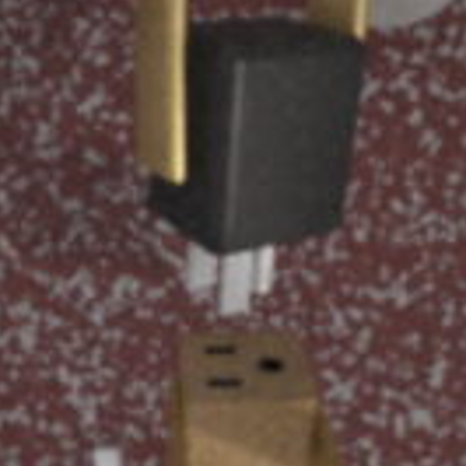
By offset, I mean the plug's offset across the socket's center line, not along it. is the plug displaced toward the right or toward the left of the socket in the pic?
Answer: toward the left

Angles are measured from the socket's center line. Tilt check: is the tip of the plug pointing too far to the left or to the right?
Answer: left

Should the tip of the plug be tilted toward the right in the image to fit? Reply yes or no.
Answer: yes

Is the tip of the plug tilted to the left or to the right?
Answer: The tip is tilted to the left.

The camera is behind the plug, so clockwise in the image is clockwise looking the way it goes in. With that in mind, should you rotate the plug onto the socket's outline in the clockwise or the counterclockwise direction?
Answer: Rotate it in the clockwise direction.

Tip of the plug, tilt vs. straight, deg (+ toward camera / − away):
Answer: 4°

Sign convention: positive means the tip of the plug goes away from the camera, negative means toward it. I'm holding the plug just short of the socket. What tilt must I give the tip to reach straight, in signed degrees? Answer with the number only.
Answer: 4

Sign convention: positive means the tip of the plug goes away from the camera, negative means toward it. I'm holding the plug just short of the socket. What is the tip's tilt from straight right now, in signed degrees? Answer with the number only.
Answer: -4

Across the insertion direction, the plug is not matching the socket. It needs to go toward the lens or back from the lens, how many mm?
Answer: Back from the lens, 3 mm.

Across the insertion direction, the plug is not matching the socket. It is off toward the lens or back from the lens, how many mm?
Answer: Toward the lens, 3 mm.

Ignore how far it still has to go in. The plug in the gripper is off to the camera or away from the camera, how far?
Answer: To the camera, 3 mm.
